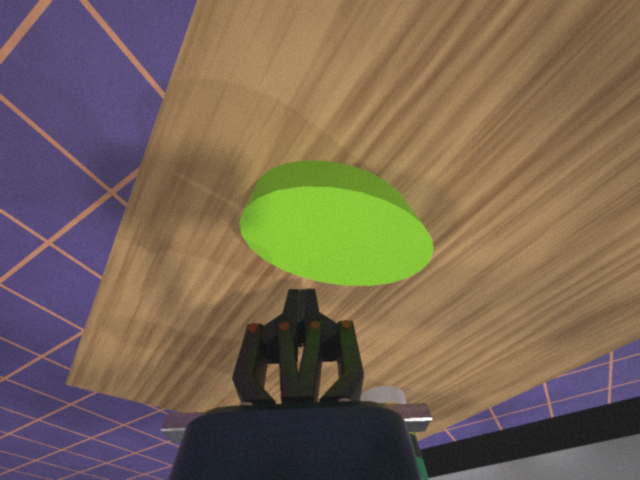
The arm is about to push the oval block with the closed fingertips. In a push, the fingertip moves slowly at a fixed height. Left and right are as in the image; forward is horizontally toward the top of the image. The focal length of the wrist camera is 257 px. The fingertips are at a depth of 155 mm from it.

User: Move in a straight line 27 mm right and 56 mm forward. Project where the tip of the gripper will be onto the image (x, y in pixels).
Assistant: [355, 220]

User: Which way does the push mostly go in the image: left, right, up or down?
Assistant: up

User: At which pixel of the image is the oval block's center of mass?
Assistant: [337, 223]

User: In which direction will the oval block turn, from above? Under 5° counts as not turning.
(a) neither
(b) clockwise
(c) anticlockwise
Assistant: c

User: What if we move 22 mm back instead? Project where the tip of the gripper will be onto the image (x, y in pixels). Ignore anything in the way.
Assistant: [304, 326]

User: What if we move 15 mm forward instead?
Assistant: [301, 284]

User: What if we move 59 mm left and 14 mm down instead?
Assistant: [210, 288]

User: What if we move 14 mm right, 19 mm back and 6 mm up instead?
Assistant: [325, 331]
